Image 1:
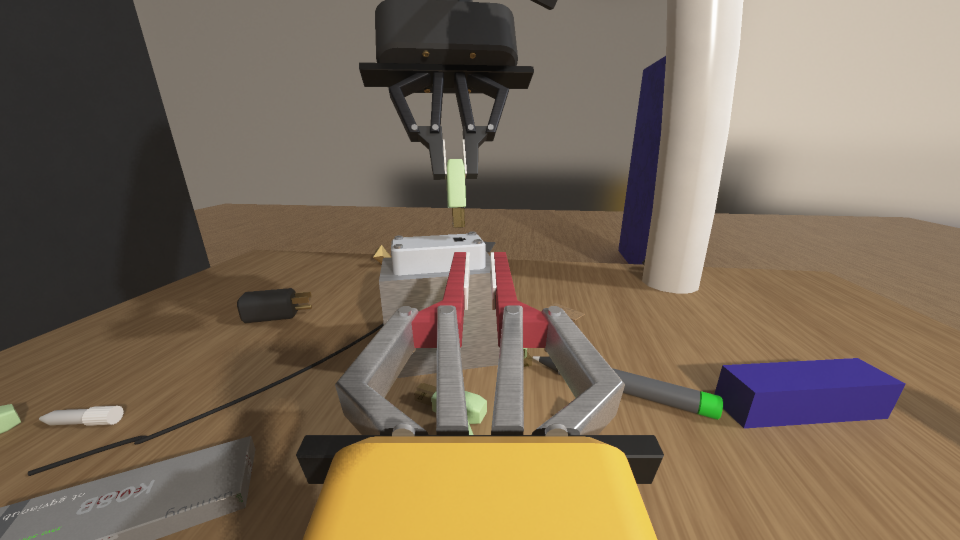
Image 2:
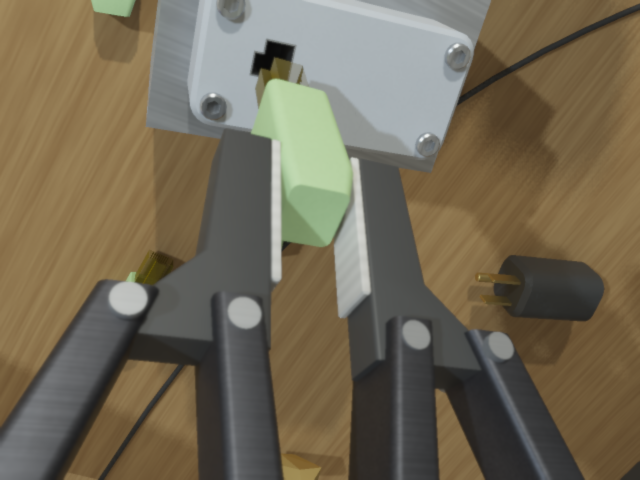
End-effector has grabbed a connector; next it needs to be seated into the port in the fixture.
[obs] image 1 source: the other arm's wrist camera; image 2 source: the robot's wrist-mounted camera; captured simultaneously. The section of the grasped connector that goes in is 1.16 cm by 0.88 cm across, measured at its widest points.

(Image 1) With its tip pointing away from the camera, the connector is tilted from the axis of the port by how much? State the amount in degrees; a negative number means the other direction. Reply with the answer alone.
-12

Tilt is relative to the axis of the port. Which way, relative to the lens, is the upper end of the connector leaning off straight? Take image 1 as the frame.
Away from the lens

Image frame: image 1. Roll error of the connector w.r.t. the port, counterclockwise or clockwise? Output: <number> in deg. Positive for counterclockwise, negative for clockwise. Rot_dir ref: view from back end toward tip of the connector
-3

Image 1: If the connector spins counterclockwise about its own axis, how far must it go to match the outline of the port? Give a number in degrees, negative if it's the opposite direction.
+3

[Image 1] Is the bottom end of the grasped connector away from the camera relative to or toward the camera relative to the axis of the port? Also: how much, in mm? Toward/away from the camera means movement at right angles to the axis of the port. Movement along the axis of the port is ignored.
Away, 1.4 mm

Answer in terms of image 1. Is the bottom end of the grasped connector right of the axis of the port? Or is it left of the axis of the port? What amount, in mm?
Left, 0.2 mm

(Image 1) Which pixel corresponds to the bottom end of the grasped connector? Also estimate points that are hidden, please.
(457, 227)

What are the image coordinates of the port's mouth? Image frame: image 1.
(458, 239)

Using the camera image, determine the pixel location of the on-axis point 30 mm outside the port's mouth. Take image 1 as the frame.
(457, 200)

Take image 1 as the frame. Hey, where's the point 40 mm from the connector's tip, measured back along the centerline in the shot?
(455, 173)

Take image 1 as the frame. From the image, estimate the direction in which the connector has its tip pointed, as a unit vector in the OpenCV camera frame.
[0.03, 0.99, 0.15]

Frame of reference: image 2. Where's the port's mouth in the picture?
(275, 67)

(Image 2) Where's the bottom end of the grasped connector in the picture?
(280, 83)

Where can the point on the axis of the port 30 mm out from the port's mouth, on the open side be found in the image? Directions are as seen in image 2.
(299, 104)

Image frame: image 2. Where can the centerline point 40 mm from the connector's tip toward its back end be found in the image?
(304, 184)

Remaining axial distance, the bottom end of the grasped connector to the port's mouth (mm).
9.2 mm

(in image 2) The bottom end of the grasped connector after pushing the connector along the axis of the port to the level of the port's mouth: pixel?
(274, 73)

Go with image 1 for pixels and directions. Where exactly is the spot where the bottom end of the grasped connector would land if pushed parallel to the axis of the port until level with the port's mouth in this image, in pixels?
(457, 239)

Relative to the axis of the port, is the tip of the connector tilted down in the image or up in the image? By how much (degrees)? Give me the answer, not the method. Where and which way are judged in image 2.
Up, 11 degrees
